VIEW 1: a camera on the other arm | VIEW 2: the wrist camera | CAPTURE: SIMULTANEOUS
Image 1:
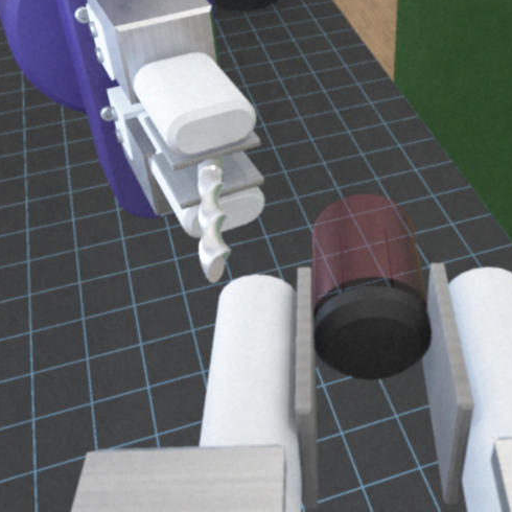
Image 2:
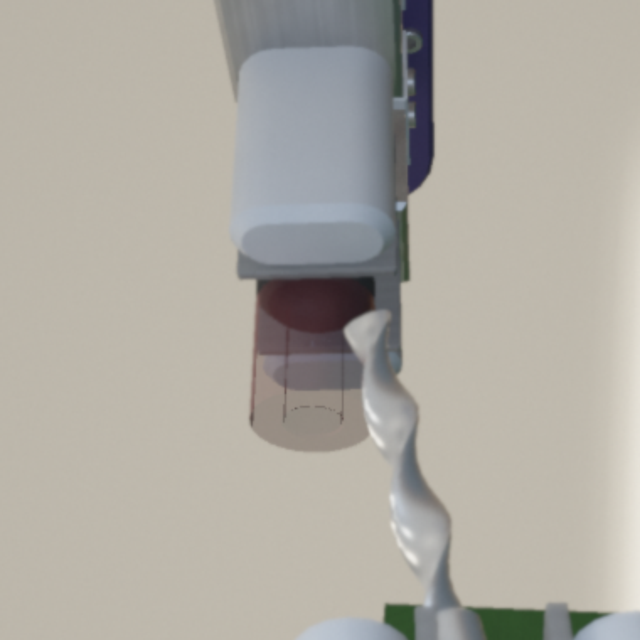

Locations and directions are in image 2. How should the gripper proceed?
Swing the gripped component's tail end 11 degrees to the left and 10 degrees further from the camera, pivoting on its leading end. Move the gripped component 6.8 mm to the left and 27.6 mm further from the camera. Then push it straight in.
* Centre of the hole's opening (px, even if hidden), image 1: x=363, y=234
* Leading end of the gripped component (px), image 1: x=216, y=269
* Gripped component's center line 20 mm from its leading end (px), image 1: x=213, y=219
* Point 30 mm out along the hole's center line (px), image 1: x=354, y=139
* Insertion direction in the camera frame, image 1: [0.02, 0.62, -0.79]
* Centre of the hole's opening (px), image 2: x=313, y=422
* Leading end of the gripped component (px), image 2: x=367, y=322
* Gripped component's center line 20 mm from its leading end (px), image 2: x=403, y=454
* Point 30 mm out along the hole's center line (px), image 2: x=308, y=627
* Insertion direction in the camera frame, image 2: [-0.02, -0.90, 0.44]
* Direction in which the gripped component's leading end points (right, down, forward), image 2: [-0.21, -0.79, 0.57]
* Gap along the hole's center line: 2.0 mm
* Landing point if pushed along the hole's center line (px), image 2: x=367, y=308
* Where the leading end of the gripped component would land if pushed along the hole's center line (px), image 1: x=215, y=276
